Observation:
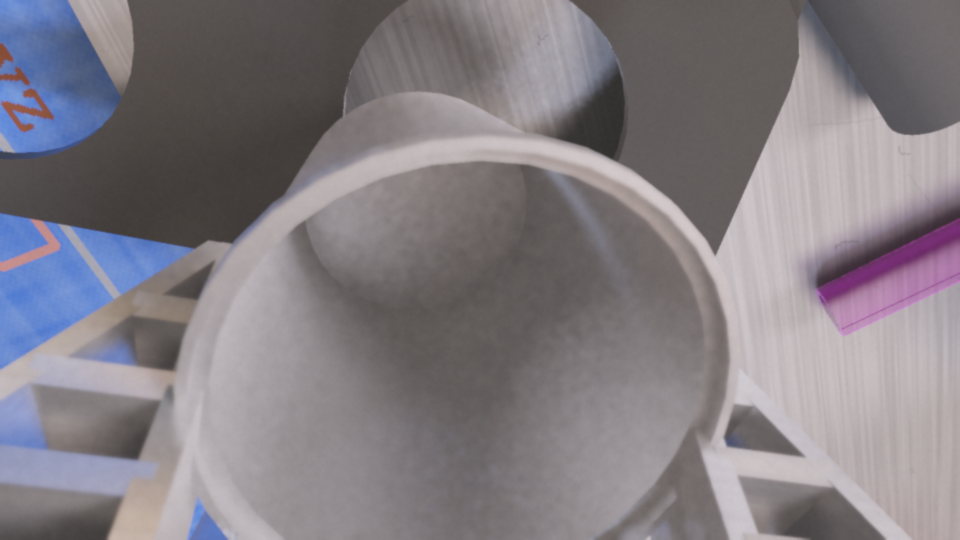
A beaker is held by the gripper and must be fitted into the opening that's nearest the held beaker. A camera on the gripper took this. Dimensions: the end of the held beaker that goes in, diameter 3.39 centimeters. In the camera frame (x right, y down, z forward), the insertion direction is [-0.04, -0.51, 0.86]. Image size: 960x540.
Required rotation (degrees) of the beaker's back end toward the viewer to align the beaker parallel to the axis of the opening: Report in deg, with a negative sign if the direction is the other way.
-5
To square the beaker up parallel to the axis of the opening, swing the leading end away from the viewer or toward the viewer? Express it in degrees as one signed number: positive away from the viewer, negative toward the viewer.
-5
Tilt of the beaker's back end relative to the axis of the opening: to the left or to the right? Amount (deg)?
right, 7 degrees
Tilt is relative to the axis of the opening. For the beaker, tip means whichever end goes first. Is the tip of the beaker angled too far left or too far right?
Too far left
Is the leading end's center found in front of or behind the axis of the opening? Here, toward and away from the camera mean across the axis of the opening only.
behind
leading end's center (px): x=417, y=208
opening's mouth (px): x=486, y=125
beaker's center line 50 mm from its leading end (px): x=471, y=408
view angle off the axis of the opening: 20 degrees
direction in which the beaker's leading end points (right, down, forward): [-0.17, -0.42, 0.89]
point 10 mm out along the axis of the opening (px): x=490, y=149
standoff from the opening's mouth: 15.3 mm
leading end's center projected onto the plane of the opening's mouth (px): x=419, y=166
